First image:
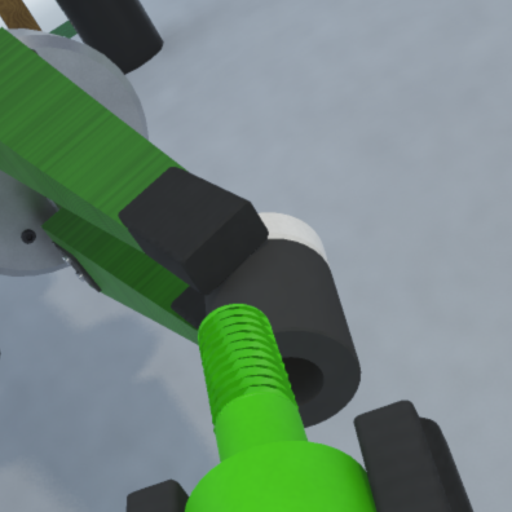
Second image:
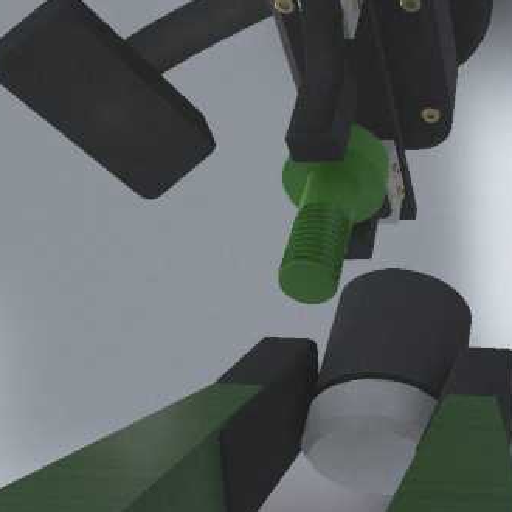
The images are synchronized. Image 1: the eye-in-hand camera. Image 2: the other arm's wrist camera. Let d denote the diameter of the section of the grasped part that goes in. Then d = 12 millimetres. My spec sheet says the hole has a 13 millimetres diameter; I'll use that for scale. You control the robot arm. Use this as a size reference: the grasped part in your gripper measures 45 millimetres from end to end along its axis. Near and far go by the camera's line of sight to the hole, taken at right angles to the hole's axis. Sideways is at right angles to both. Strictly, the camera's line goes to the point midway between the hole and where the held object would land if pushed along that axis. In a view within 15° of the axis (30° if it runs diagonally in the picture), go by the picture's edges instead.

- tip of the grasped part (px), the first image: (233, 332)
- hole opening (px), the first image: (287, 383)
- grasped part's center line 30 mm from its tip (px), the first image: (273, 486)
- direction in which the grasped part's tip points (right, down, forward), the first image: [-0.08, -0.44, 0.90]
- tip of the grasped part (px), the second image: (307, 284)
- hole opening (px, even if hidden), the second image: (406, 311)
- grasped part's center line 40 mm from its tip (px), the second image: (338, 170)
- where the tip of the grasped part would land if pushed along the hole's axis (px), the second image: (301, 305)
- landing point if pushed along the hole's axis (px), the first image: (230, 308)
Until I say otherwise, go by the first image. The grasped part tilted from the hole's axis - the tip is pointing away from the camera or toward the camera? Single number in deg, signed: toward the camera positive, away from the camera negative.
-6
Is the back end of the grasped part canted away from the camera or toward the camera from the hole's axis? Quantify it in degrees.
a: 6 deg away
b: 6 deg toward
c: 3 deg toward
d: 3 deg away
b
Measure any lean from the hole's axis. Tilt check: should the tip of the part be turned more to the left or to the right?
right
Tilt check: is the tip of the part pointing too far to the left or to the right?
left
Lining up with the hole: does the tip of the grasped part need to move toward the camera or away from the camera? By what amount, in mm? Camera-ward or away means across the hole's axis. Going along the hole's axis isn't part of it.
away, 19.4 mm
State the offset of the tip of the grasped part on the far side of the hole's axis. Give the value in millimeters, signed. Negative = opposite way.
-19.4
